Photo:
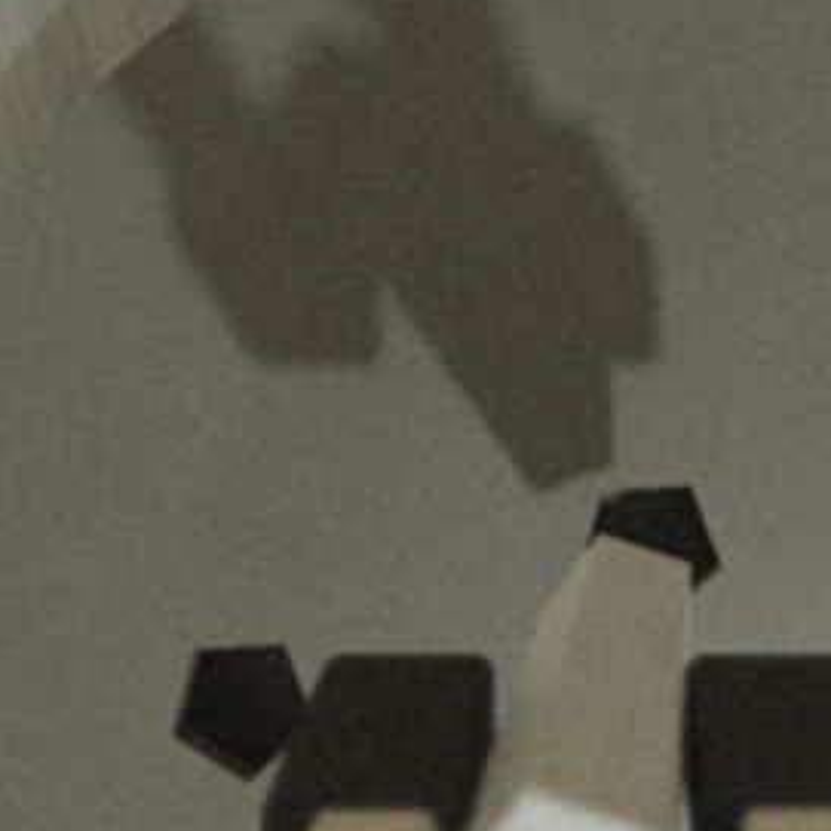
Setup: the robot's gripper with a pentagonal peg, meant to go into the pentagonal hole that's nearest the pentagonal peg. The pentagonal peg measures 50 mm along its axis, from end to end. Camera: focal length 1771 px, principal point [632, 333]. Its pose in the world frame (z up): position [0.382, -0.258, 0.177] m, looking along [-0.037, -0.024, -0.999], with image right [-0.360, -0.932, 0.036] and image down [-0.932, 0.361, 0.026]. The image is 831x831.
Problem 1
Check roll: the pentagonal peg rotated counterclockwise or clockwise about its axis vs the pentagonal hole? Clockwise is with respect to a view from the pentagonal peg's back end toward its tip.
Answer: Clockwise
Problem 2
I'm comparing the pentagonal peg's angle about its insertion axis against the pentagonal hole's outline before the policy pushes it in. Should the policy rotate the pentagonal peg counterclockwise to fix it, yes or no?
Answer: Yes.
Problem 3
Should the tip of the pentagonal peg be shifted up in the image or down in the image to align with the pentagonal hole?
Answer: Up
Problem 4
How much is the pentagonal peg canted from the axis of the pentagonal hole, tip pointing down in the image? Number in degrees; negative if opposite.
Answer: -6
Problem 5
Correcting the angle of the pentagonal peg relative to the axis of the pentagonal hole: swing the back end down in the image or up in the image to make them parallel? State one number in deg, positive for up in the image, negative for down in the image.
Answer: 6
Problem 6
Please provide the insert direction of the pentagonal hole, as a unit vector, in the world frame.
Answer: [0.00, 0.00, -1.00]
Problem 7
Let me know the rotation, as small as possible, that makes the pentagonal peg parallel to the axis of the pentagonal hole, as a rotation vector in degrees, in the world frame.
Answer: [7, 3, 0]
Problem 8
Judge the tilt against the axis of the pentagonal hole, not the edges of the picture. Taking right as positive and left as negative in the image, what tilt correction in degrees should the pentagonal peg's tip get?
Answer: -5°
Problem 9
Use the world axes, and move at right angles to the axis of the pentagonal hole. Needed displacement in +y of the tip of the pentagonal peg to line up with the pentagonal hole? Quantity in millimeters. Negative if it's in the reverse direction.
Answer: -3
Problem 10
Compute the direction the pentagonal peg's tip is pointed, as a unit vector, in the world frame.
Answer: [0.06, -0.11, -0.99]
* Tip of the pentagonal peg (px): [624, 608]
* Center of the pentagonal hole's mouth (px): [649, 549]
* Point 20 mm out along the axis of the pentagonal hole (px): [662, 588]
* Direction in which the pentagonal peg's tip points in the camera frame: [0.05, -0.12, 0.99]
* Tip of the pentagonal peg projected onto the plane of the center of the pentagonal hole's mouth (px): [617, 565]
